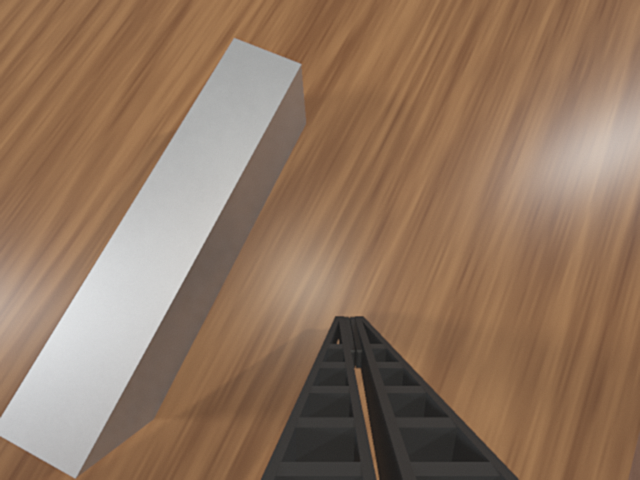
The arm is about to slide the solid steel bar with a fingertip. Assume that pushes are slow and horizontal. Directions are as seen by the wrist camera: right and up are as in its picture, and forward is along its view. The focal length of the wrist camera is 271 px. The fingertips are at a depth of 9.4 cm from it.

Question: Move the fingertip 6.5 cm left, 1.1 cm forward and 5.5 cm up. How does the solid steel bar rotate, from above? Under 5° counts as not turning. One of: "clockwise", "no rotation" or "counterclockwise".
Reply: counterclockwise

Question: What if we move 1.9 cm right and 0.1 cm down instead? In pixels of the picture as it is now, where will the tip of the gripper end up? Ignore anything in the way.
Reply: [403, 327]

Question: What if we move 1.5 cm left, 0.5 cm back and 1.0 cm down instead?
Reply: [304, 357]
